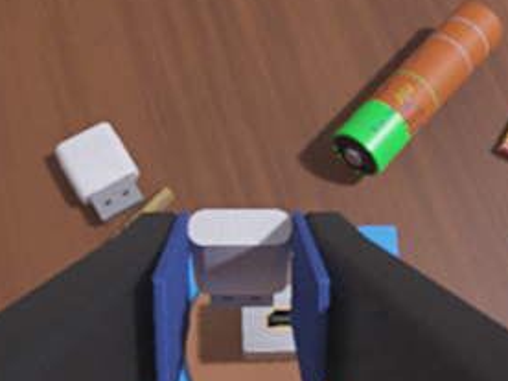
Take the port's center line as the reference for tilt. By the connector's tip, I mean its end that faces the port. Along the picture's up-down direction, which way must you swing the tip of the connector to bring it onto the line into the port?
Upward
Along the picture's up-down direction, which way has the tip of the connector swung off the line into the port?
Downward
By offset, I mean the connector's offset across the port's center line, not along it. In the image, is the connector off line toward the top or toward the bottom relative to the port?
Toward the bottom
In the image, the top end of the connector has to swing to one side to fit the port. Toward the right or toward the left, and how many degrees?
Toward the right, 1.6°
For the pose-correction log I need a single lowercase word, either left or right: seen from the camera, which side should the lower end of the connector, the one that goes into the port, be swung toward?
left
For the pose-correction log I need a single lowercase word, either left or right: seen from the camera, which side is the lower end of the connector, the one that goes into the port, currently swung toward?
right
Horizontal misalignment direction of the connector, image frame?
left
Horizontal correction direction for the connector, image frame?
right
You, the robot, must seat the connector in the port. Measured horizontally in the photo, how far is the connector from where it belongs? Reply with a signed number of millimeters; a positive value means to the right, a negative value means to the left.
-13.9 mm
